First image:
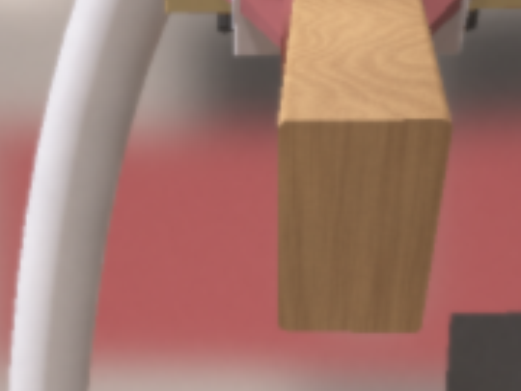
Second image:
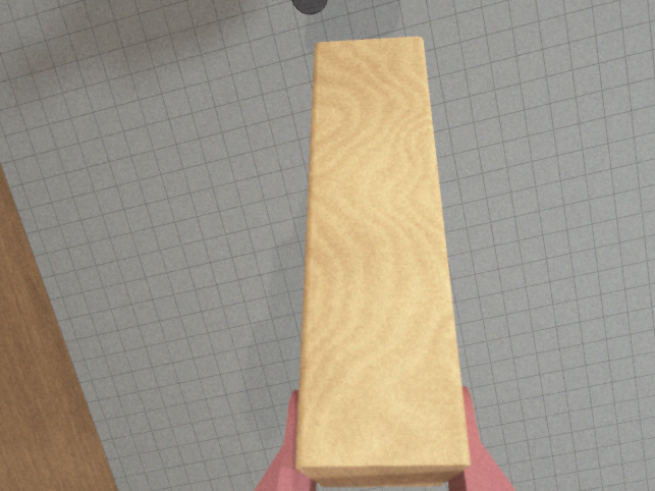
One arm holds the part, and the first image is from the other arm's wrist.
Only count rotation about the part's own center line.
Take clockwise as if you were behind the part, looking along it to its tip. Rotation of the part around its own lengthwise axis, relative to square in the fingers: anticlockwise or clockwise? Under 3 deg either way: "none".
none

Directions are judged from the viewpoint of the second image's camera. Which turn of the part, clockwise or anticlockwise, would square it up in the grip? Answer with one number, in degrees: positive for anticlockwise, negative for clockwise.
0.2

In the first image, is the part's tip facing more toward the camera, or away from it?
Toward
